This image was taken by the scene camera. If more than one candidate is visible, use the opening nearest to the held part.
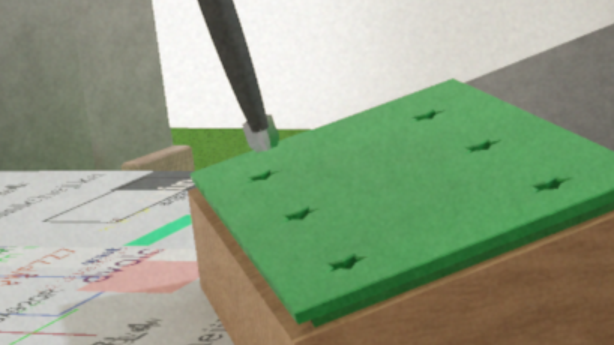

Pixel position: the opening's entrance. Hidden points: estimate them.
(298, 214)
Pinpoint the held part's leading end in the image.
(267, 148)
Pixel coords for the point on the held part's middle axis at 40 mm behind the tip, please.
(217, 5)
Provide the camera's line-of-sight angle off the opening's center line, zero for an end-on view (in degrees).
75°
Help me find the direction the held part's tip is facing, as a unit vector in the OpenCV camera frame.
[0.28, 0.91, 0.30]
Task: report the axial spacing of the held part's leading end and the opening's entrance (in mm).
19 mm
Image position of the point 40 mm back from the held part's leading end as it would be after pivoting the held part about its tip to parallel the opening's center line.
(217, 5)
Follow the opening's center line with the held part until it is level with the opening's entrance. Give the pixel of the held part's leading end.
(290, 213)
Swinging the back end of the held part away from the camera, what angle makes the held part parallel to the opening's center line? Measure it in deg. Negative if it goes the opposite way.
0
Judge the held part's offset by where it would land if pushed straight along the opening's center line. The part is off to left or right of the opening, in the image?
Left
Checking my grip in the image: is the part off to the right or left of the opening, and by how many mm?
Left, 2 mm
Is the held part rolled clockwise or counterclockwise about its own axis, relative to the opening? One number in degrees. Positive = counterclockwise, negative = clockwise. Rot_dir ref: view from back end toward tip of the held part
-8
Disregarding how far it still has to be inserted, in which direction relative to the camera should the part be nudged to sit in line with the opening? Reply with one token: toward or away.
toward
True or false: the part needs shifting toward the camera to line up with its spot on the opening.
True
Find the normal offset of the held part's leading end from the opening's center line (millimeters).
4 mm
